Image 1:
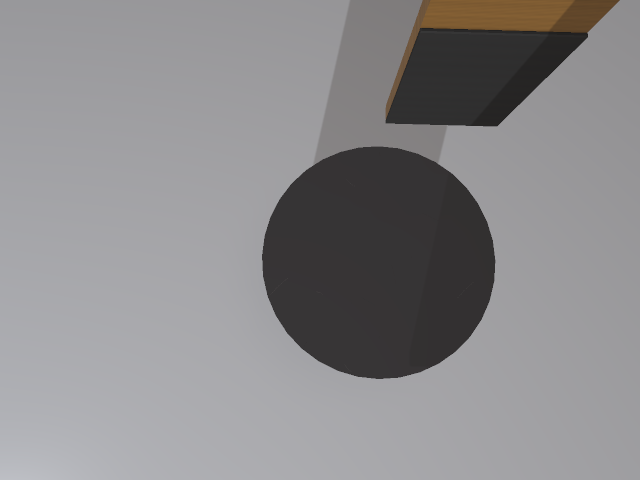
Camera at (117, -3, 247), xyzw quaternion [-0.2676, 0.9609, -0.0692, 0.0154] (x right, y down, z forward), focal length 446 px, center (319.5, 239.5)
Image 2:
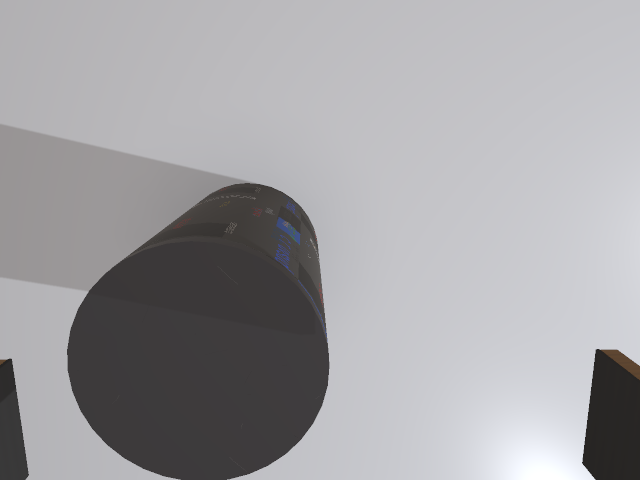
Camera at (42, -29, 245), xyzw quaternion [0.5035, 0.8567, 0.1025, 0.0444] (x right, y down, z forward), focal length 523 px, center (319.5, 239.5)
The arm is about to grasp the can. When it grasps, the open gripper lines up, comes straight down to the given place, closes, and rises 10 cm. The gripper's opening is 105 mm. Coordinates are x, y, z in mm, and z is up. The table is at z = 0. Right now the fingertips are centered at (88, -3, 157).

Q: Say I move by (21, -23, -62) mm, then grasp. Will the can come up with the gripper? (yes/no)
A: yes
